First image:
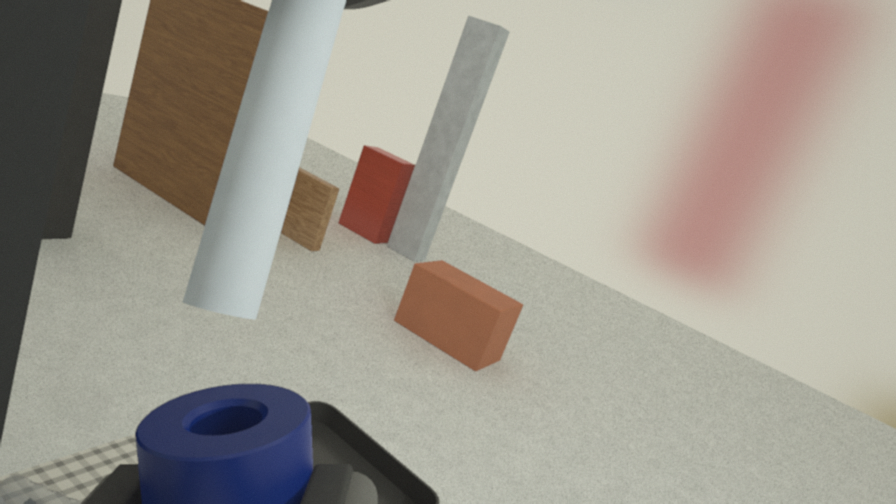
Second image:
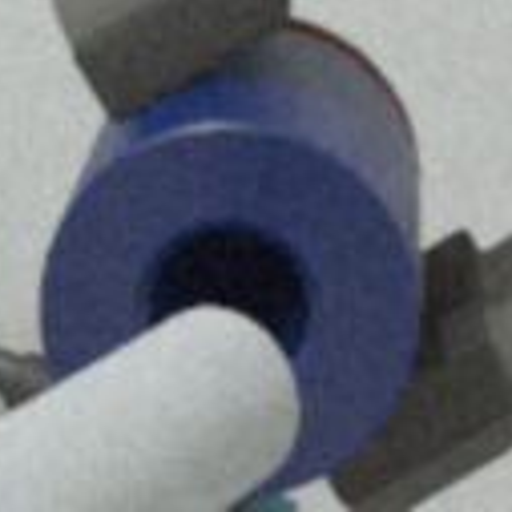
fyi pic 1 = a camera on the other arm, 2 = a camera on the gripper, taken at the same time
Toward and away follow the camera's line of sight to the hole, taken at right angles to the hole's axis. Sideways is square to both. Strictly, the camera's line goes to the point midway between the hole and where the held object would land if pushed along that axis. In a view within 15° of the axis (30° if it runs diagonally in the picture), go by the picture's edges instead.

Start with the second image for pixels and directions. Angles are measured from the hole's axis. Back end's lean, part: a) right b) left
b
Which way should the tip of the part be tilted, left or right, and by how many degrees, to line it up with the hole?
Left, 23 degrees
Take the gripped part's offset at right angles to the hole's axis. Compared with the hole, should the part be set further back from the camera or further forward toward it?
Further back
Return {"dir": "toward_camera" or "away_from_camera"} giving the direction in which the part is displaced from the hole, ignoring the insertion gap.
{"dir": "toward_camera"}
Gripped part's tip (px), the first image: [219, 310]
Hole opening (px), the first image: [226, 415]
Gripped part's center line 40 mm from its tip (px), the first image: [289, 68]
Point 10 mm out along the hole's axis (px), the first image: [221, 357]
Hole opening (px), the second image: [228, 314]
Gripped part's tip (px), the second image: [217, 398]
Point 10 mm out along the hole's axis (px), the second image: [216, 368]
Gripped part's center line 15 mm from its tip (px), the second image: [98, 477]
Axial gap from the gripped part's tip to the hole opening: 18.2 mm
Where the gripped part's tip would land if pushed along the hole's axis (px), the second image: [238, 297]
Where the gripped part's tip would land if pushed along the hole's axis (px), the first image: [227, 419]
